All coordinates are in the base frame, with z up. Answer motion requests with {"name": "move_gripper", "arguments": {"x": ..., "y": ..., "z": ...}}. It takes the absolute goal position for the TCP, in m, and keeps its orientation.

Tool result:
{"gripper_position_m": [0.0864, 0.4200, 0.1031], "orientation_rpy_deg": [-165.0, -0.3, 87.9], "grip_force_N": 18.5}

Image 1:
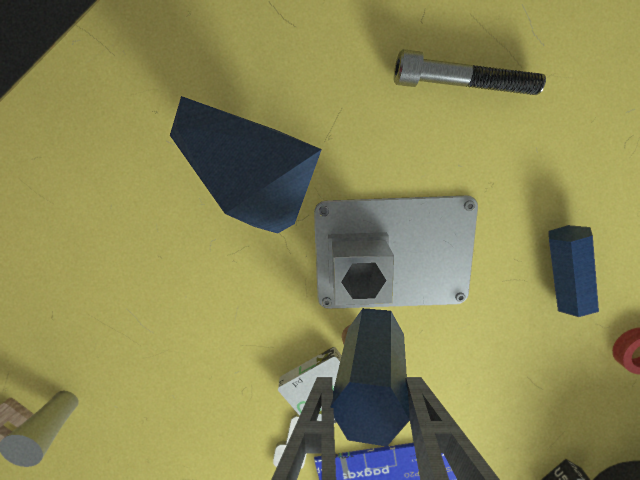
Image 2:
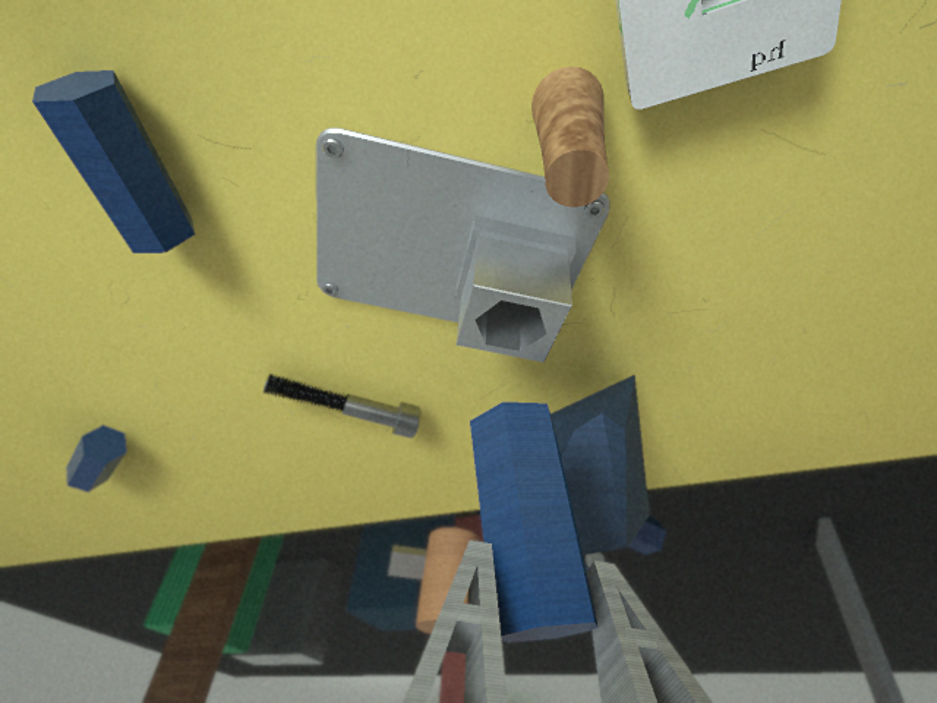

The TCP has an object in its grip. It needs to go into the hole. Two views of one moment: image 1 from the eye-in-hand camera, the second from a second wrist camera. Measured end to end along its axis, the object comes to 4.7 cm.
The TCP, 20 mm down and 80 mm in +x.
{"name": "move_gripper", "arguments": {"x": 0.1664, "y": 0.4200, "z": 0.0831}}
